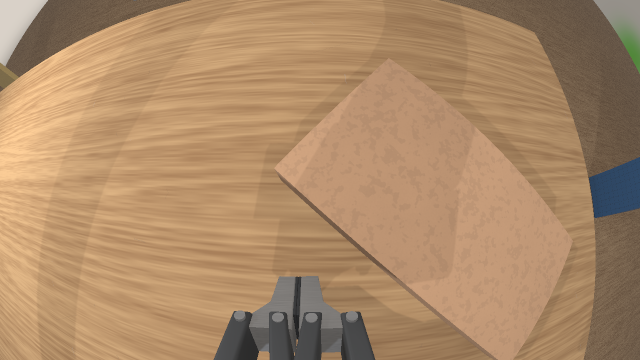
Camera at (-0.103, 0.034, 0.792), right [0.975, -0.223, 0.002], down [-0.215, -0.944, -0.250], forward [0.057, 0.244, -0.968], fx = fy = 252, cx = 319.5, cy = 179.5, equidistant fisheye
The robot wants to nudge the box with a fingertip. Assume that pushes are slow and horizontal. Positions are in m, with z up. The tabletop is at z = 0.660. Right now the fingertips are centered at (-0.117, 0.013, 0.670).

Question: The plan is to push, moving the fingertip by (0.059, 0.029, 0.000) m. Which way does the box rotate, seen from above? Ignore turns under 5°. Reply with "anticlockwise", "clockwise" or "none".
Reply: clockwise
